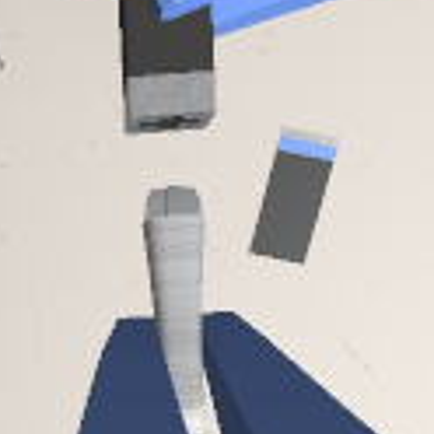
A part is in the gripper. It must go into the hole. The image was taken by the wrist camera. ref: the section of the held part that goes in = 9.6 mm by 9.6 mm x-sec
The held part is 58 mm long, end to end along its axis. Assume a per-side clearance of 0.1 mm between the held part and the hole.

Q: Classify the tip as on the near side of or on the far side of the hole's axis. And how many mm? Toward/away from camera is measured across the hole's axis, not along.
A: Hard to tell from this view: probably between 11.0 mm to the near side and 3.0 mm to the far side. I'd look again from closer, or from another side.
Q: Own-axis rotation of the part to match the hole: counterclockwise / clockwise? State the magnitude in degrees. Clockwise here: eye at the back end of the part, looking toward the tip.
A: Unclear from this view: somewhere between 27.0 deg clockwise and 4.0 deg counterclockwise. I'd look again from closer, or from another side.
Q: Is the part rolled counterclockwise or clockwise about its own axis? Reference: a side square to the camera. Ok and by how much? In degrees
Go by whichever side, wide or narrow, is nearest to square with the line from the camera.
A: Unclear from this view: probably between 9.0 deg clockwise and 21.0 deg counterclockwise. I'd look again from closer, or from another side.
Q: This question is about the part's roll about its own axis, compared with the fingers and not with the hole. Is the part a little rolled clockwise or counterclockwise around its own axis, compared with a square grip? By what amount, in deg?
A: Hard to tell from this view: somewhere between 10.0 deg clockwise and 21.0 deg counterclockwise. I'd look again from closer, or from another side.
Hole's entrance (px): x=168, y=123
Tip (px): x=171, y=188
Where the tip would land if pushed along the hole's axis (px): x=168, y=123
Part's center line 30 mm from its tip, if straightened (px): x=179, y=356
